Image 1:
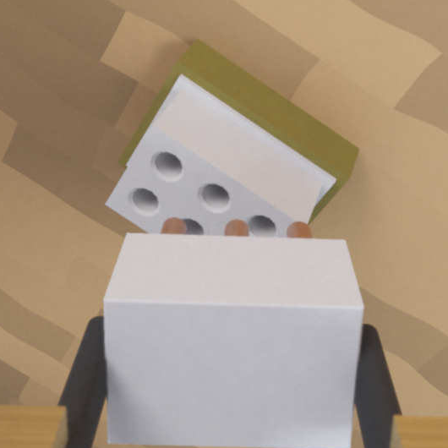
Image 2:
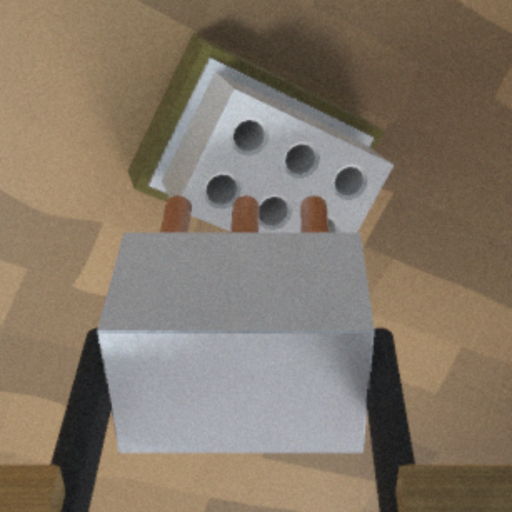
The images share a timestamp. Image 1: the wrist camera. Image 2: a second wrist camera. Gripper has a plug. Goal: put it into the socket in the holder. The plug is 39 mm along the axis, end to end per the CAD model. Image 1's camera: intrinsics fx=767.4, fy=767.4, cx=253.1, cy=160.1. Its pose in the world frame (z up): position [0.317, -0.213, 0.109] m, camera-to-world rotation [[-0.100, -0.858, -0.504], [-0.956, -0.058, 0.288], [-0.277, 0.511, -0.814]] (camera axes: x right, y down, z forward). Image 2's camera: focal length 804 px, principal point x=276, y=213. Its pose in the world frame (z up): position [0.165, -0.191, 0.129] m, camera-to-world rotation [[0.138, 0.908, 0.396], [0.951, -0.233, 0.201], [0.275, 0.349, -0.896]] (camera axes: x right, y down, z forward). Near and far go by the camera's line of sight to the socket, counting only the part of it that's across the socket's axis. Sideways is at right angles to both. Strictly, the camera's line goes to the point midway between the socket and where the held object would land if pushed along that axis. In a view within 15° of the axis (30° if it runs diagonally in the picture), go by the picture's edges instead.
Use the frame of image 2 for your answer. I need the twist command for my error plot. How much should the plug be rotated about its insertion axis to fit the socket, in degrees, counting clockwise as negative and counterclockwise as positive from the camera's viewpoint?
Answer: -30°

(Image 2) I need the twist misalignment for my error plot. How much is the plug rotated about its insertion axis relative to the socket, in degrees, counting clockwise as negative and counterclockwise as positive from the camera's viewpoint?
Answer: 30°

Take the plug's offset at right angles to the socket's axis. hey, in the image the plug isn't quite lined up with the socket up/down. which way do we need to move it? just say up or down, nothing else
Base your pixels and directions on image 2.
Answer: up

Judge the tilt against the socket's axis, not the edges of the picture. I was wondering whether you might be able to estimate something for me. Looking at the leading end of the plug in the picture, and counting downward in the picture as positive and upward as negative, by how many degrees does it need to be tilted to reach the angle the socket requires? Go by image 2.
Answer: +13°

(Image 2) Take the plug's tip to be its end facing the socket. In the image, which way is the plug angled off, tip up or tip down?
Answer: Tip up
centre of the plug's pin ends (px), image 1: x=235, y=258
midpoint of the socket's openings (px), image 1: x=201, y=215
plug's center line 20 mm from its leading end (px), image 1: x=233, y=311
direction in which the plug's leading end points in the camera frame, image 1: [-0.01, -0.33, 0.94]
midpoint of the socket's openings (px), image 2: x=287, y=186
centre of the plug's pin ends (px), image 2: x=246, y=233
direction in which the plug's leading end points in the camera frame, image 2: [0.00, -0.57, 0.82]
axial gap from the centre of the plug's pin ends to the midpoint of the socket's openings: 14.7 mm
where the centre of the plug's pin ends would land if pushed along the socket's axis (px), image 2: x=228, y=206
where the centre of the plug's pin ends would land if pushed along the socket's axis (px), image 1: x=256, y=215

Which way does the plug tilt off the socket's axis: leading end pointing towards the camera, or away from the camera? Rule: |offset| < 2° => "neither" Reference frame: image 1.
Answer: away
